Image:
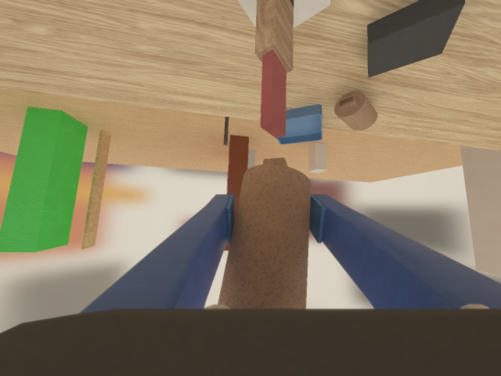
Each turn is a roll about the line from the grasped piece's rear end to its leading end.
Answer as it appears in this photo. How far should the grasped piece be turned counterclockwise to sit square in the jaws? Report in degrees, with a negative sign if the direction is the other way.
-22

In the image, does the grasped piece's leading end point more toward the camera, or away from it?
away

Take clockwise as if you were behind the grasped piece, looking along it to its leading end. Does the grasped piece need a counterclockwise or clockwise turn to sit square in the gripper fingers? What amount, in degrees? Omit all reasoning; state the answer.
clockwise, 22°

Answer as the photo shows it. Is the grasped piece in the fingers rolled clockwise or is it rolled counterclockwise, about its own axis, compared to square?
counterclockwise
